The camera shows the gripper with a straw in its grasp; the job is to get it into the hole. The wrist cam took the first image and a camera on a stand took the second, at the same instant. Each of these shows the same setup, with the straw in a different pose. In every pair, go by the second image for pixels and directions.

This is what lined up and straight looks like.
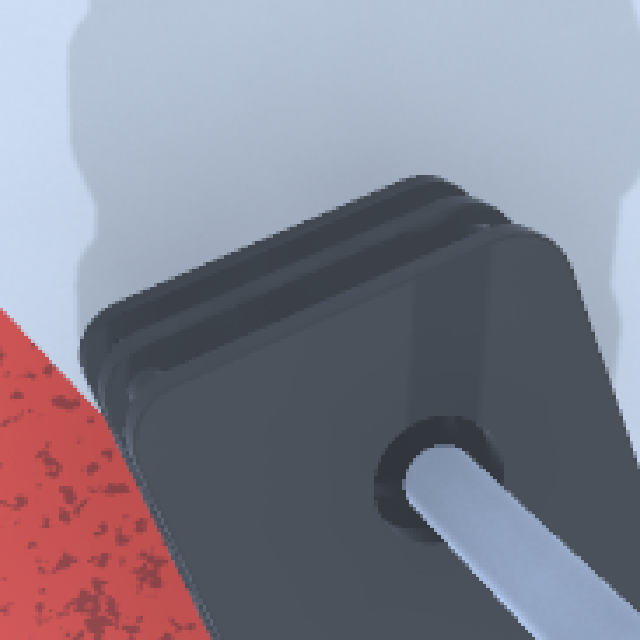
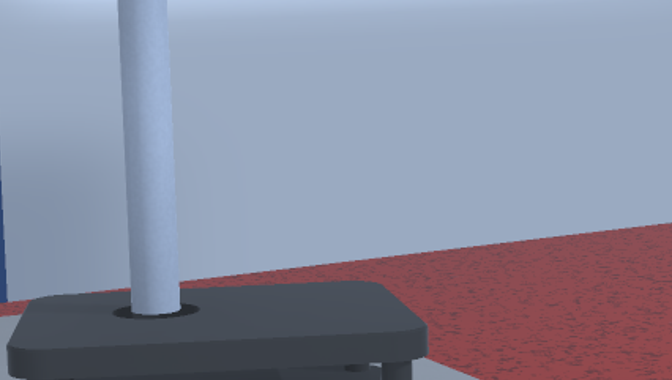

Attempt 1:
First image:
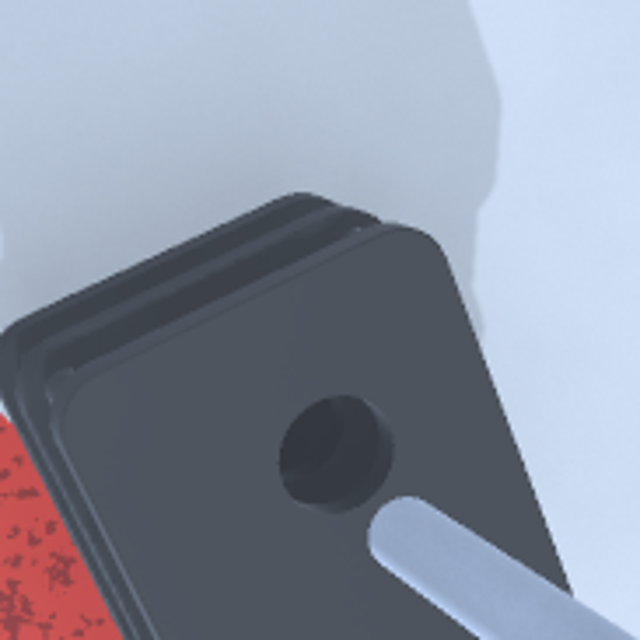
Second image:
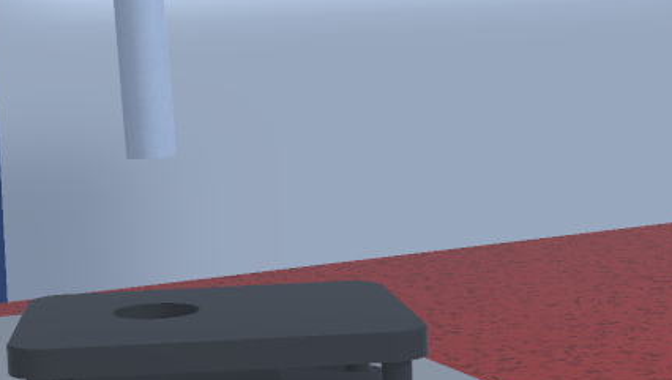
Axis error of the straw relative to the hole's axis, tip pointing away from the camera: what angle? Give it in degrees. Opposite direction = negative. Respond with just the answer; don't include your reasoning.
2
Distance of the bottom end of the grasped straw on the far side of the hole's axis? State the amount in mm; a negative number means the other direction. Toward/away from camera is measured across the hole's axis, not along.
-4
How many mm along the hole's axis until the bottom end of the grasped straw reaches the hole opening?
28 mm

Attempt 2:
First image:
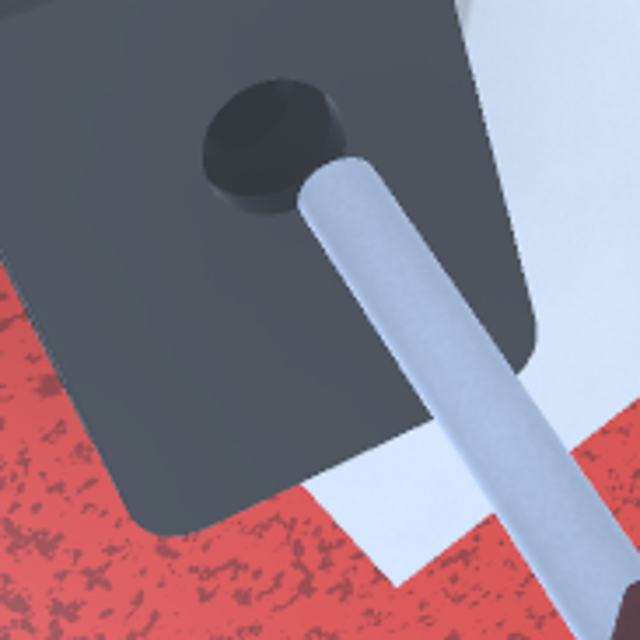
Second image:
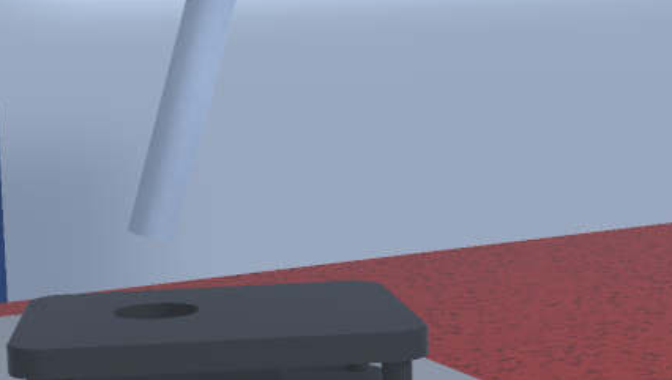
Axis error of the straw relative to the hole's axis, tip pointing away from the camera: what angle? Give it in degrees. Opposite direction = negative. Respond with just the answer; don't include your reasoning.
0
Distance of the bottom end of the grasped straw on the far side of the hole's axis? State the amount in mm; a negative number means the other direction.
2
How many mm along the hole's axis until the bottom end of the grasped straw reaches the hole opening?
13 mm

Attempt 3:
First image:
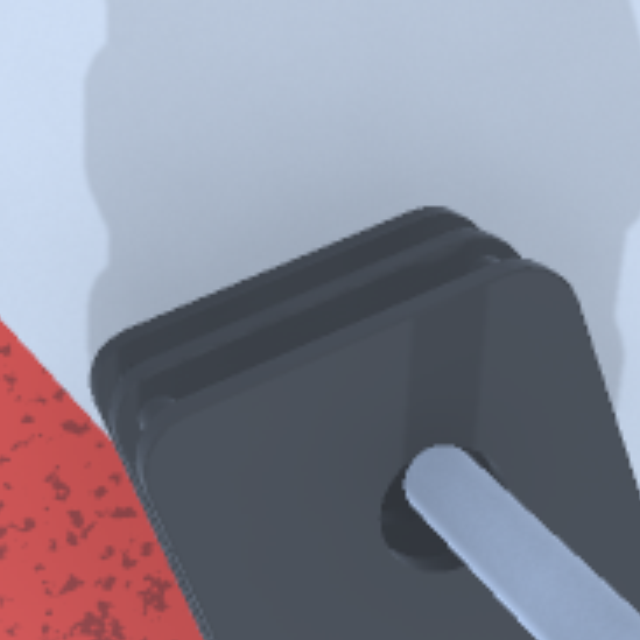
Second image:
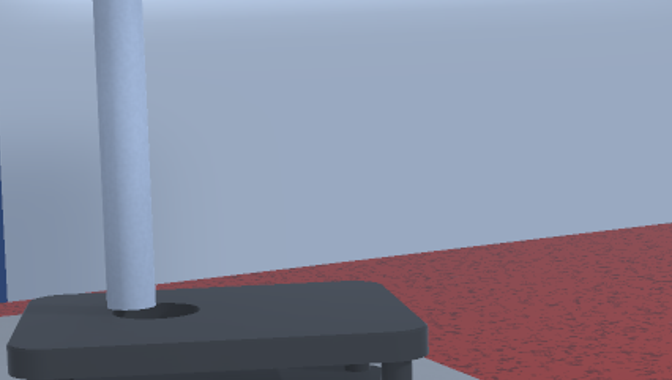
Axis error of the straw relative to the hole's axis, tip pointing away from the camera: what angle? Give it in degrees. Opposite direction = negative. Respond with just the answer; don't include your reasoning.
0
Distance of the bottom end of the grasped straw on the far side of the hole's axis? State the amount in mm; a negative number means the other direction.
0
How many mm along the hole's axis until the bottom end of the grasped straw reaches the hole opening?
1 mm

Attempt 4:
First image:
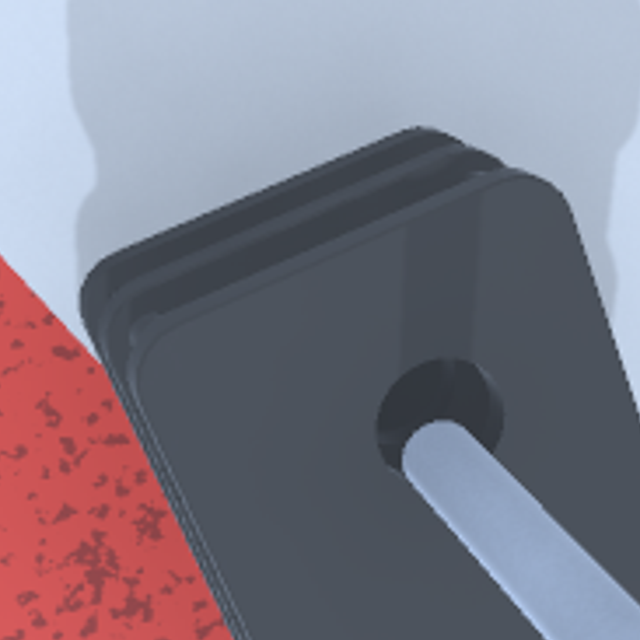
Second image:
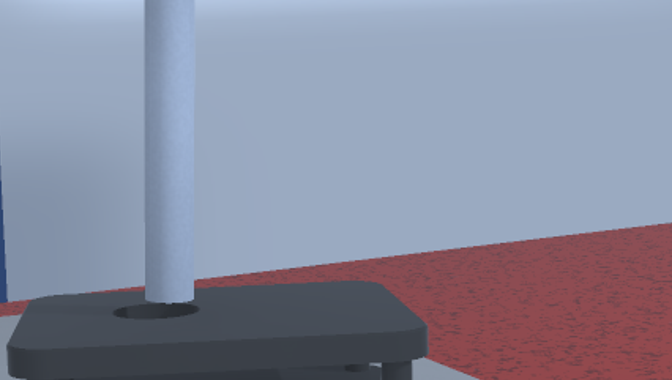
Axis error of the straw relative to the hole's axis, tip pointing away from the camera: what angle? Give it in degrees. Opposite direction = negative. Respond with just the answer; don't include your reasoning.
2
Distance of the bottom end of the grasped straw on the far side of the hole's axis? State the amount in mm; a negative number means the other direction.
-2
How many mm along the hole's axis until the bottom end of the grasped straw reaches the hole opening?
2 mm
